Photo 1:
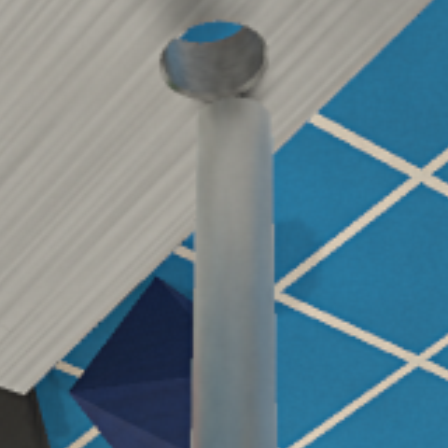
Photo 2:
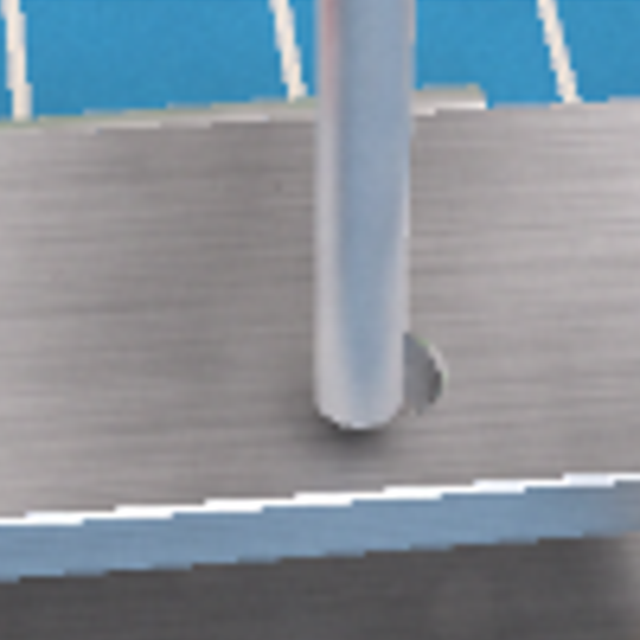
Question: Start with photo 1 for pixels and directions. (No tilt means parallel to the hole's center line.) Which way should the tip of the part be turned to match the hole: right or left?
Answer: Left

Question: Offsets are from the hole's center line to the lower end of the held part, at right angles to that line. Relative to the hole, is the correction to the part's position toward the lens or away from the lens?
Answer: Toward the lens

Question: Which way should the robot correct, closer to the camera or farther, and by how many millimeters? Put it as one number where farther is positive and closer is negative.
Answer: -5.9 mm

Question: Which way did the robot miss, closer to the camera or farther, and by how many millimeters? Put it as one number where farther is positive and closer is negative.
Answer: +5.9 mm

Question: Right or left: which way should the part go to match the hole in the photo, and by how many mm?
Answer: Left, 1.0 mm

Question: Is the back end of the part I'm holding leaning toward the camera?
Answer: No.

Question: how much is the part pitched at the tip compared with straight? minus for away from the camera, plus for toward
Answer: +2°

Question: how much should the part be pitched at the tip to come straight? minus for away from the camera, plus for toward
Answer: -2°
